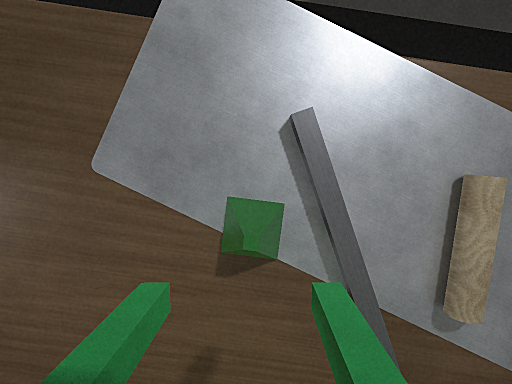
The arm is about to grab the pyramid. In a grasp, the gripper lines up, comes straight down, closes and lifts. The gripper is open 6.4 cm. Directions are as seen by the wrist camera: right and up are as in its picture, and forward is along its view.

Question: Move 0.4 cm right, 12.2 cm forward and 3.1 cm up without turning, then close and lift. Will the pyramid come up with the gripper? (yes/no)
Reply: no
